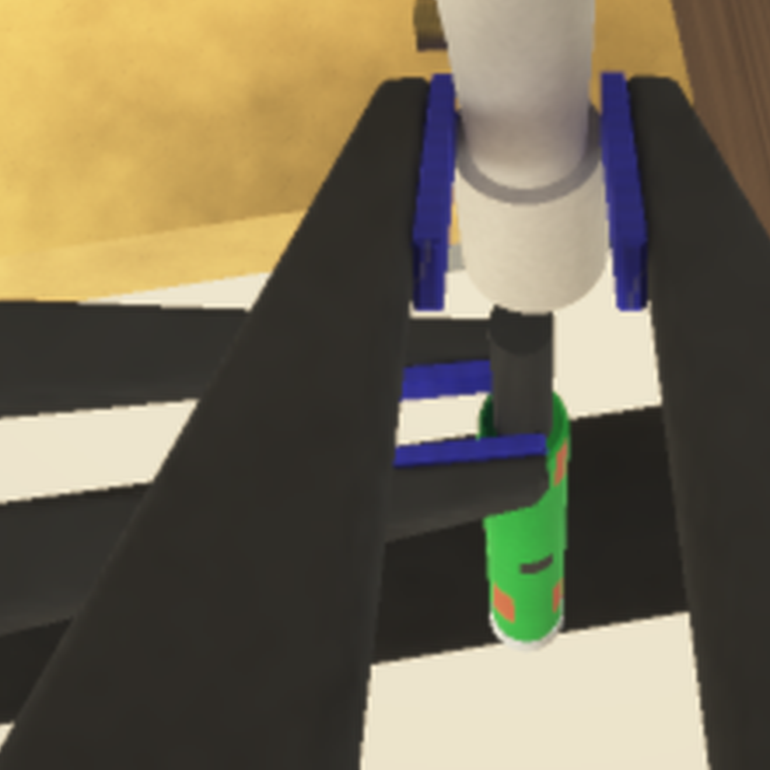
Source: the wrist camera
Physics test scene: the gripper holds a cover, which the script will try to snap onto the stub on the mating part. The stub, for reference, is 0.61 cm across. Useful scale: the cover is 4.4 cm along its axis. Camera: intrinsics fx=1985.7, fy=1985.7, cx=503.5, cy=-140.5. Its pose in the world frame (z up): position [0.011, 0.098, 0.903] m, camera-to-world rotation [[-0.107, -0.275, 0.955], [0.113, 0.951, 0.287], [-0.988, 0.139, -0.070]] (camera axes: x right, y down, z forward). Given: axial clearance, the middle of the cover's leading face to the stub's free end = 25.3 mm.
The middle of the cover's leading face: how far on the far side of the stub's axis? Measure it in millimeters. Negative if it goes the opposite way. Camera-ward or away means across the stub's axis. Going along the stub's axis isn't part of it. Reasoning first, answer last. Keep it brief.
Leading end at (535, 250), stub at (521, 323)
Gap along the axis ≈ 25.3 mm
Pushed straight on, it lands at (535, 363)
Its miss has a component of 40.9 px to the near side
Scale that way ≈ 10.57 px/mm
Offset = 40.9 / 10.57 = 3.9 mm
So: -3.9

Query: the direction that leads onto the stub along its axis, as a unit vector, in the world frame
[0.63, 0.78, 0.01]

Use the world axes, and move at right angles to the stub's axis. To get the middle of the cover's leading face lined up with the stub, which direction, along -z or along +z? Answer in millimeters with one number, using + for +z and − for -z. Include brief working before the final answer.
Move right ≈ -1.2 mm, along [-0.11, 0.10, -0.99]
Move to the far side ≈ 3.9 mm, along [0.77, -0.62, -0.15]
z: -1.2 × -0.99 + 3.9 × -0.15 = 0.6 mm
So: +0.6

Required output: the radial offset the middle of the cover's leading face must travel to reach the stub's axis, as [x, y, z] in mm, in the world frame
[3.1, -2.5, 0.7]

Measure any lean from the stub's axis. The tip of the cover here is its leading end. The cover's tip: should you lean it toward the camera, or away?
away

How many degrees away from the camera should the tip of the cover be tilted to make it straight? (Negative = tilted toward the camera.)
9°
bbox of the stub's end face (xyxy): [488, 291, 554, 355]
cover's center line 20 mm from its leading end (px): (524, 102)
